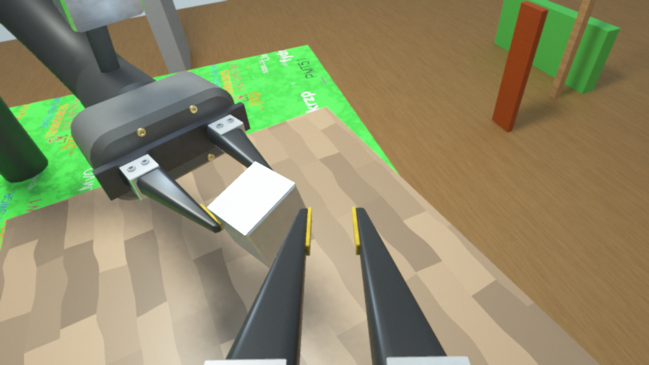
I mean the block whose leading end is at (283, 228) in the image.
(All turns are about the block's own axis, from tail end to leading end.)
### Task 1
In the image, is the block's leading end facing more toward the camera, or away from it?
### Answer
Toward

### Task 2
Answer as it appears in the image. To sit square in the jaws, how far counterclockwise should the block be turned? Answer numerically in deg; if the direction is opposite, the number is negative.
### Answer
-12
